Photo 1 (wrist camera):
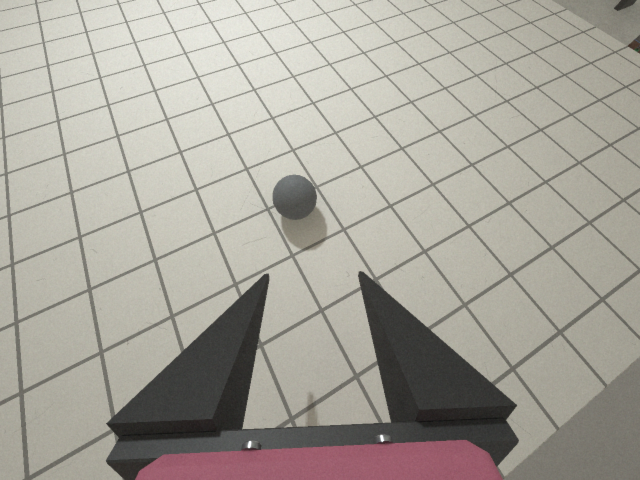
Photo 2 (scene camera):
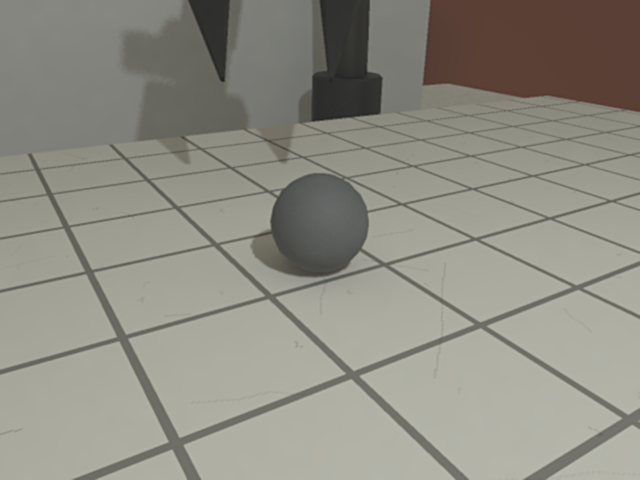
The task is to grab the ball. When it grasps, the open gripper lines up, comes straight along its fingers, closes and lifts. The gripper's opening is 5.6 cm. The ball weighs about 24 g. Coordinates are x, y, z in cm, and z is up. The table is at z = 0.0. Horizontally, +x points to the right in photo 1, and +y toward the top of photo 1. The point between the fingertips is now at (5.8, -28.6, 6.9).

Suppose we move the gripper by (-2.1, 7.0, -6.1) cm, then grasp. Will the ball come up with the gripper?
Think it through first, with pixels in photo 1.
Open fingertips: (265, 219) and (322, 218)
Their height above the table: 0.8 cm
Way in: clear.
The fingers overlap it by 0.8 cm from their tips.
They meet a corner or a slope.
That's too steep for friction to hold.
Answer: No.
